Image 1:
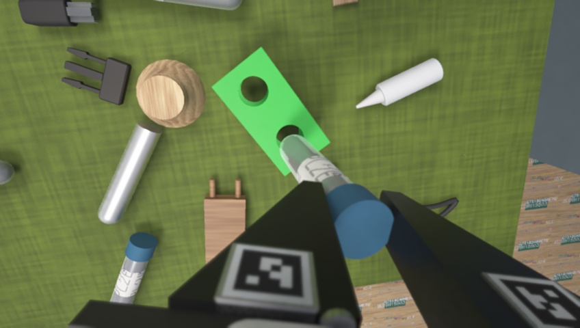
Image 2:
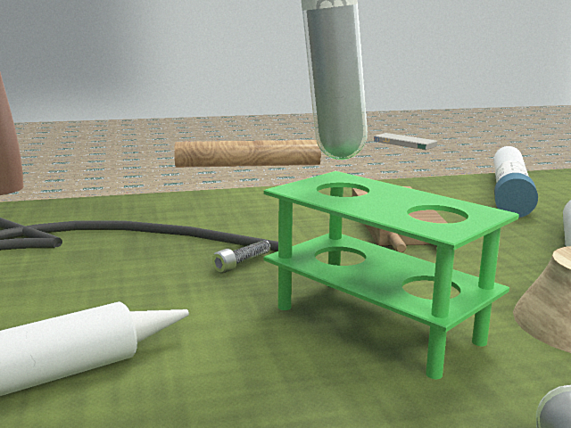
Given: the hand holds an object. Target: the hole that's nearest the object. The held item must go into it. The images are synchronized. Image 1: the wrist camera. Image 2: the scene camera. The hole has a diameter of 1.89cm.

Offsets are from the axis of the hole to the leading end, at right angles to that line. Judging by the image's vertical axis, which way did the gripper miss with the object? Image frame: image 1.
Down
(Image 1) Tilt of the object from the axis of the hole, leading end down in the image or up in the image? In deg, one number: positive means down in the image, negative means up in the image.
-1
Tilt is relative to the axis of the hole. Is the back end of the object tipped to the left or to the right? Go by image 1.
right
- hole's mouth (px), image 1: [290, 138]
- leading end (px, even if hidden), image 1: [291, 145]
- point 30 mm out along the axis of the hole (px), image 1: [295, 150]
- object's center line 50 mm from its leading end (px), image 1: [314, 173]
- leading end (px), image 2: [343, 158]
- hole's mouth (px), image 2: [342, 189]
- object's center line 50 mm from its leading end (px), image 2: [330, 10]
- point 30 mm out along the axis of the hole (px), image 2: [346, 104]
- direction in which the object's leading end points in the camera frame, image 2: [0.12, 0.95, 0.31]
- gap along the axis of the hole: 11 mm
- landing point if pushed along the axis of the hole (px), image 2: [342, 187]
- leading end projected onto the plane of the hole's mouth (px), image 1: [289, 141]
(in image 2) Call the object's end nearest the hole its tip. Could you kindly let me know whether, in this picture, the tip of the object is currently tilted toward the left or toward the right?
The tip is tilted toward the right.
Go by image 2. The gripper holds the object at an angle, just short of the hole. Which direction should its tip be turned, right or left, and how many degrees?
Left, 7 degrees
